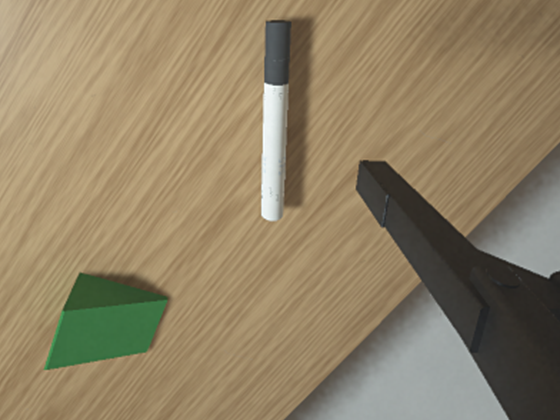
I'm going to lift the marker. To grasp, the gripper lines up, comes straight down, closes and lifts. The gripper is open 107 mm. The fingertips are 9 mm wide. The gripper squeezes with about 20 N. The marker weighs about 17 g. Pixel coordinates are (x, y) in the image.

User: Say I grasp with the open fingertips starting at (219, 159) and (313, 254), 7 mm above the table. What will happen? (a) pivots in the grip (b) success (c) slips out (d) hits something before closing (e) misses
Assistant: c
